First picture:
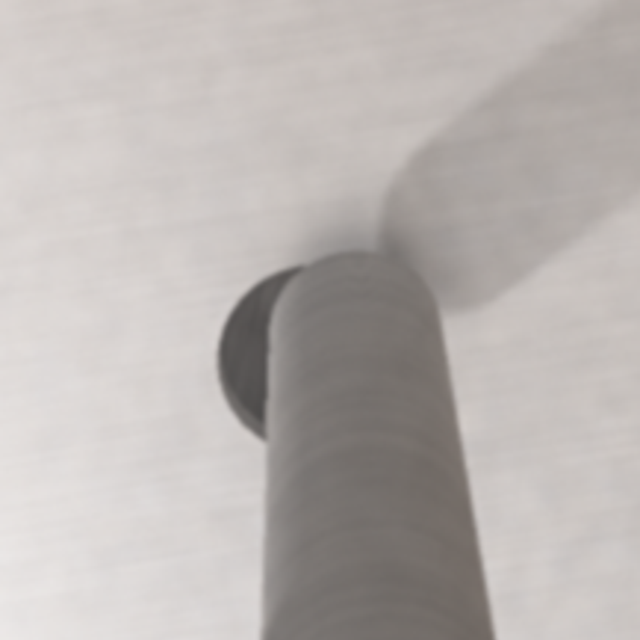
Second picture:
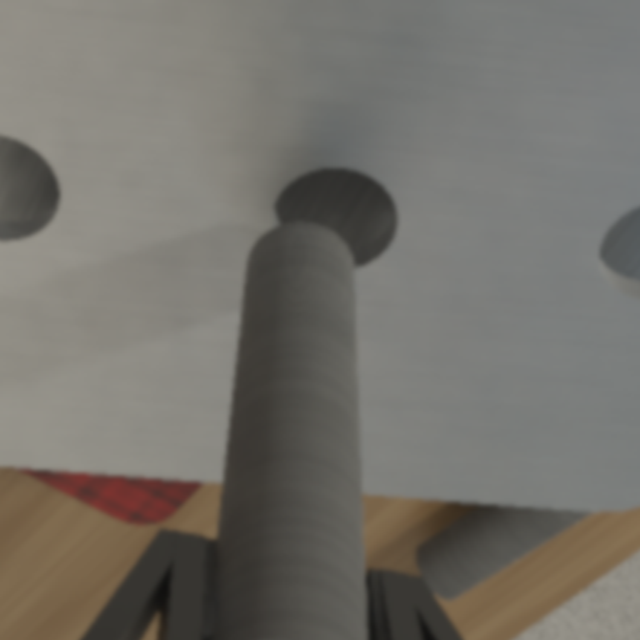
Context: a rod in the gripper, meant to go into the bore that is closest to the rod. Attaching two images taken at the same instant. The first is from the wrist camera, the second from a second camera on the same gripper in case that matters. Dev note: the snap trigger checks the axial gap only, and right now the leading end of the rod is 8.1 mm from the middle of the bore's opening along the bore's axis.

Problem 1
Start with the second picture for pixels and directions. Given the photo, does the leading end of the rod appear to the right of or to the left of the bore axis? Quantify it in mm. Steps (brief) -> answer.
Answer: Tip at [300, 270], bore at [335, 220]
Gap along the axis ≈ 8.1 mm
Pushed straight in, it lands at [301, 240]
Its miss has a component of 32.7 px left
Scale that way ≈ 6.21 px/mm
Offset = 32.7 / 6.21 = 5.3 mm
So: Left, 5.3 mm
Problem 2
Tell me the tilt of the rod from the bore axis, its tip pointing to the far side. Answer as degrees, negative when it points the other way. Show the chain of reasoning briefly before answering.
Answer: Tip at [300, 270]
50 mm back along its center line: [292, 470]
If it were straight, that would be at [289, 506]
The difference has a component of 34.6 px to the near side
At about 5.66 px/mm, that's 34.6 / 5.66 = 6.1 mm
Its back end leans asin(6.1 / 50) = 7° that way, so its tip points to the far side
So: 7
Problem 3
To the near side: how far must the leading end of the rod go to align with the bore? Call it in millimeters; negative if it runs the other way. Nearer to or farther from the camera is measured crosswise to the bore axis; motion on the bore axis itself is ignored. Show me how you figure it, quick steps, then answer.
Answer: The second picture: tip at [300, 270], bore at [335, 220]
The first picture: tip at [356, 331], bore at [315, 360]
Let g be the gap along the axis, d the offset away from the second picture's camera, and s the offset to the right in the second picture
s ≈ -5.3 mm
In the second picture it looks 7.8 mm out along the axis: 0.57 g + 0.82 d + 0.02 s = 7.8
In the first picture it looks -3.0 mm out along the axis: 0.27 g - 0.92 d + 0.28 s = -3.0
Solving: g = 8.1 mm, d = 4.0 mm
So: 4.0
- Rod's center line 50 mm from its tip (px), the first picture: [372, 573]
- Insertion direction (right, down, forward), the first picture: [-0.08, -0.16, 0.98]
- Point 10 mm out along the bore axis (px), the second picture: [334, 257]
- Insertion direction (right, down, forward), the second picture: [-0.01, -0.57, 0.82]
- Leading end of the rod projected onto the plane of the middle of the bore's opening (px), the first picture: [355, 311]
